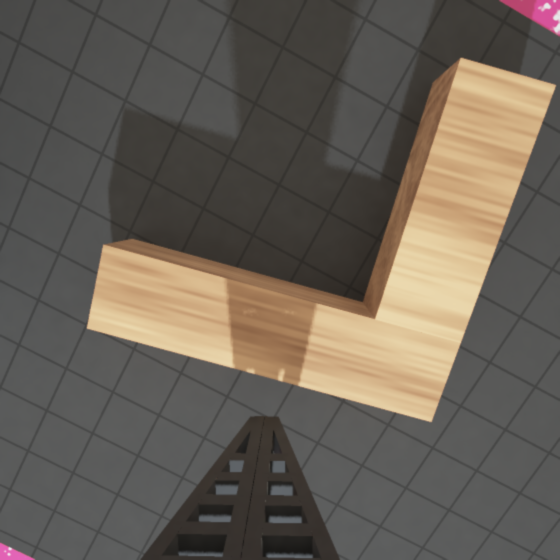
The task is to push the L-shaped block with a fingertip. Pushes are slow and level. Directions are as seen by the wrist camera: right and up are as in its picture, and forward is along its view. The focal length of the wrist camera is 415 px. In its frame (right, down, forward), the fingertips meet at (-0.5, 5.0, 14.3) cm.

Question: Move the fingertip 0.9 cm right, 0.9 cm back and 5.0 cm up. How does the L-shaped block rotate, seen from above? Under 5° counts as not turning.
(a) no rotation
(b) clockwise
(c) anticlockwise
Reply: b

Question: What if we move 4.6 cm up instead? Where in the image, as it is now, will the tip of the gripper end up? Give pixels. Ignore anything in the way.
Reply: (264, 291)

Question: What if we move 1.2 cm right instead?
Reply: (298, 423)
